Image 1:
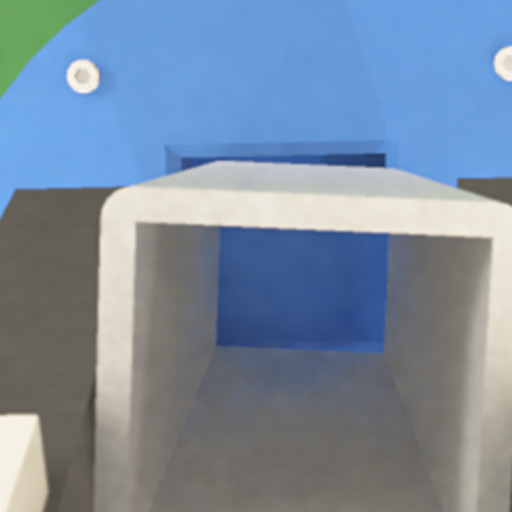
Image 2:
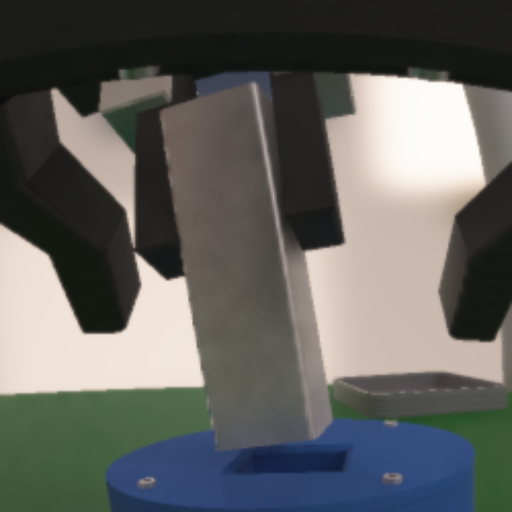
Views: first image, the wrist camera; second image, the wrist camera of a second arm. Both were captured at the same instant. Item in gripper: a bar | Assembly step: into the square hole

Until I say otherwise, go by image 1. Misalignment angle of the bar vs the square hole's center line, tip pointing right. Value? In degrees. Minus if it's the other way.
-6
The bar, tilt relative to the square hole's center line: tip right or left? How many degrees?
6° left
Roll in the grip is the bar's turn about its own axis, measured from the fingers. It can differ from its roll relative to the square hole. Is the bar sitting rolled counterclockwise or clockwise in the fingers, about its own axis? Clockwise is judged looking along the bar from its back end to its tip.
Clockwise
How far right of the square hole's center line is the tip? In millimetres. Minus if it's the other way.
4
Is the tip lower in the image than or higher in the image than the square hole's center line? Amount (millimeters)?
0 mm
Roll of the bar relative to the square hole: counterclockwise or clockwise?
Clockwise
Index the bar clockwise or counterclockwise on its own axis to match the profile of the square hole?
Counterclockwise
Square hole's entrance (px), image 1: (283, 259)
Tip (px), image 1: (303, 266)
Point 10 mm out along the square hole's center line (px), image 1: (275, 265)
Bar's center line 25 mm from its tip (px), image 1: (303, 284)
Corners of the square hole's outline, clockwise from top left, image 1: (178, 157), (385, 153), (388, 360), (185, 361)
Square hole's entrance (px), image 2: (291, 457)
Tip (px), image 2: (277, 434)
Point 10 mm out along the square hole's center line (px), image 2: (289, 425)
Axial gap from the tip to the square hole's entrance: 7 mm
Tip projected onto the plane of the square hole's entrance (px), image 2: (279, 457)
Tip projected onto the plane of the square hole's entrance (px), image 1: (308, 261)
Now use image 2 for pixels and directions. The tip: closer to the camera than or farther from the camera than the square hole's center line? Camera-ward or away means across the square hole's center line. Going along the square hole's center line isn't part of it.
Farther
